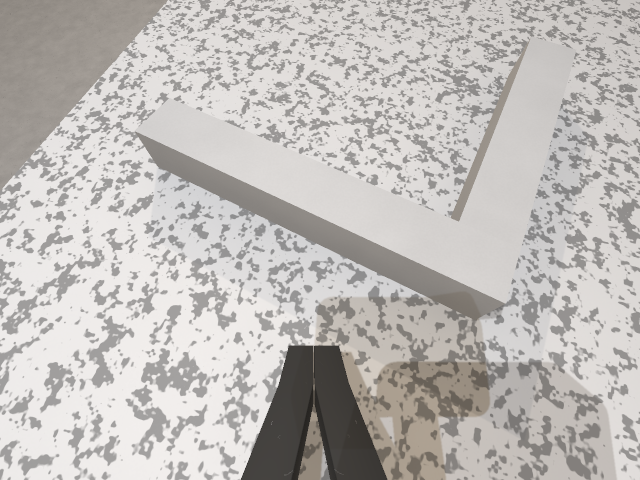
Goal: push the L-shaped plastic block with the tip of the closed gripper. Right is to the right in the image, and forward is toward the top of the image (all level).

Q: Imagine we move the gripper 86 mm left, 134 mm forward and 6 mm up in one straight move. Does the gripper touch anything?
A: Yes.
